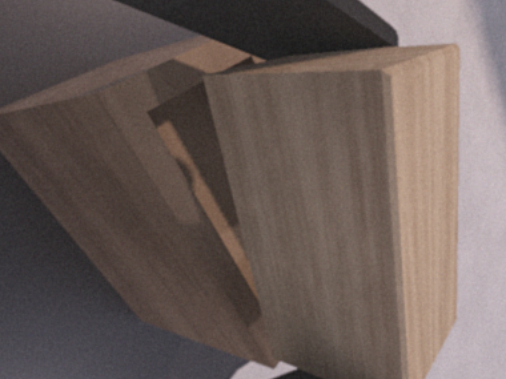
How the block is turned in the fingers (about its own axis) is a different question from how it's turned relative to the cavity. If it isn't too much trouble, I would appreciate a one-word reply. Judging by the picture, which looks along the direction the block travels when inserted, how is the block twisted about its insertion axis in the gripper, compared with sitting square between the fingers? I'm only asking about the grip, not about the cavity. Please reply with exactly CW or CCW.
CCW
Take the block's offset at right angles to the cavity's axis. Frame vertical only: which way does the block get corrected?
Toward the top
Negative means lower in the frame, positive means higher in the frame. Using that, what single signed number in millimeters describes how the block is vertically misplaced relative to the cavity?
-0.6 mm
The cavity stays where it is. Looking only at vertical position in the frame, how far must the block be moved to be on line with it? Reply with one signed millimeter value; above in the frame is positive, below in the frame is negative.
+0.6 mm
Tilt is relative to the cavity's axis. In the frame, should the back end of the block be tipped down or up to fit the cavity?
up
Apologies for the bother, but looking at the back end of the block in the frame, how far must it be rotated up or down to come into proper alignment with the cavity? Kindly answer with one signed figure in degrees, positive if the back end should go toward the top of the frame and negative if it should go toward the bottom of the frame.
+5°
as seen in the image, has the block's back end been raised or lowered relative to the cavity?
it's been lowered.
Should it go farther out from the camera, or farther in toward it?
Farther out from the camera, 3.9 mm.
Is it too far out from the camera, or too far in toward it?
Too far in toward the camera, 3.9 mm.
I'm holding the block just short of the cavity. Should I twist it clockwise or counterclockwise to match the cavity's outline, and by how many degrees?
Counterclockwise, 11 degrees.
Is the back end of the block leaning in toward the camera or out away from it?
away
